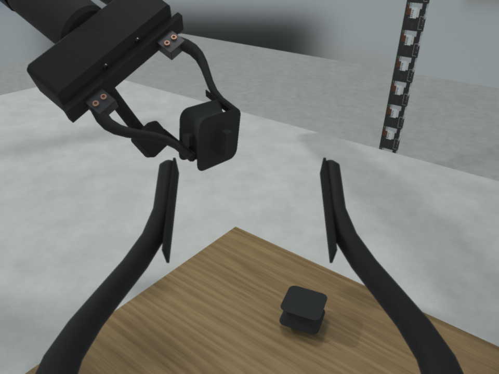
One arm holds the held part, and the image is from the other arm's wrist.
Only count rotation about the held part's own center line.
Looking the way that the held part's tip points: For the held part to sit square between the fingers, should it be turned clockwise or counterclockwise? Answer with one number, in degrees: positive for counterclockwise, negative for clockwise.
-29
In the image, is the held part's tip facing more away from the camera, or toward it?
toward
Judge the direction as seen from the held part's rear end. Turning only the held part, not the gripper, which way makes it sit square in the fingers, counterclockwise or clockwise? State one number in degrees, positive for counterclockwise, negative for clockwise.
-29
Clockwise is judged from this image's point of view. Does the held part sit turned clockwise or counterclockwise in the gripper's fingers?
clockwise
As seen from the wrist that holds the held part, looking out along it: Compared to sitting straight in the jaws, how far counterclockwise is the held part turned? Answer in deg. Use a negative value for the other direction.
29
